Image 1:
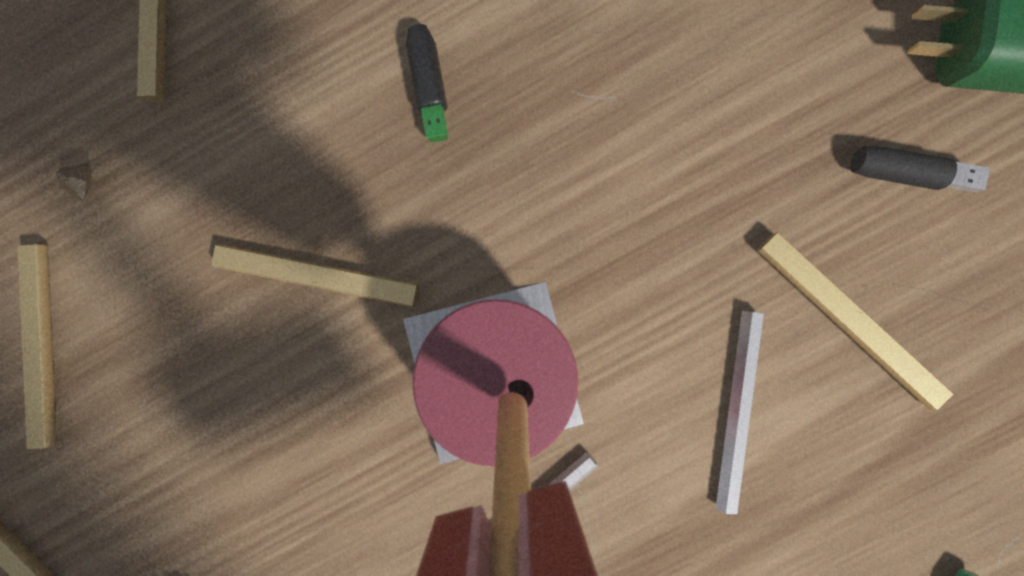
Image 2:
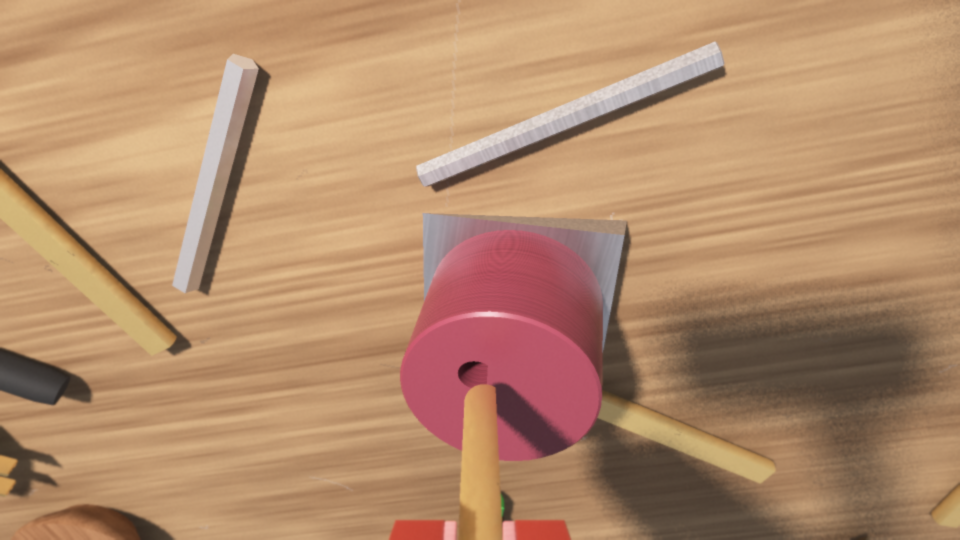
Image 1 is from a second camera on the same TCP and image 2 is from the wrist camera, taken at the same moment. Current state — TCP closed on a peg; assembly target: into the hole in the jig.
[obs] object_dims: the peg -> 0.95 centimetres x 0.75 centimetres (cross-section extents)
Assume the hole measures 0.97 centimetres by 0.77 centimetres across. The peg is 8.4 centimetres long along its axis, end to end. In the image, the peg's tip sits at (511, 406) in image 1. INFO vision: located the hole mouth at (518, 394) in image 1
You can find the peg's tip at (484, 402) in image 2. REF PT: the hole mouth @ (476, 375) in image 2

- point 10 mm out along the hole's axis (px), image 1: (521, 399)
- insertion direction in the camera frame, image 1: [-0.06, 0.05, 1.00]
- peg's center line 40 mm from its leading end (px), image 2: (485, 504)
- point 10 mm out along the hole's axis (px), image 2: (469, 403)
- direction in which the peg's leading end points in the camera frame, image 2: [0.00, -0.29, 0.96]
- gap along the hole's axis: 10.2 mm
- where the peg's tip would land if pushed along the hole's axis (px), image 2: (490, 373)
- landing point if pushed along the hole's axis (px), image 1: (509, 402)

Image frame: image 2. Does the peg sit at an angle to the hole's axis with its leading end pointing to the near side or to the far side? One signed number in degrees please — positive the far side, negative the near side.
+19.2

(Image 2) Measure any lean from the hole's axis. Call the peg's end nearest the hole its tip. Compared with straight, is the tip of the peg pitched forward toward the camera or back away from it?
The tip is pitched back away from the camera.

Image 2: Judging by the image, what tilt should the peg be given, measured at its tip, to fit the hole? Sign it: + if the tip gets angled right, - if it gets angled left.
5.6°

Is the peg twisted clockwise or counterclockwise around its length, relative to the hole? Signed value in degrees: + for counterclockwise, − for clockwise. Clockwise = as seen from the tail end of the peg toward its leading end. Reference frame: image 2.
+3.4

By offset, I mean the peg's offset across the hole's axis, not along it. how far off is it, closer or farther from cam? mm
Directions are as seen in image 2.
closer, 1.8 mm

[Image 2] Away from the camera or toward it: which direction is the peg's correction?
Away from the camera.

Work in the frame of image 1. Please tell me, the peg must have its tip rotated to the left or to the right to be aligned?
To the left.
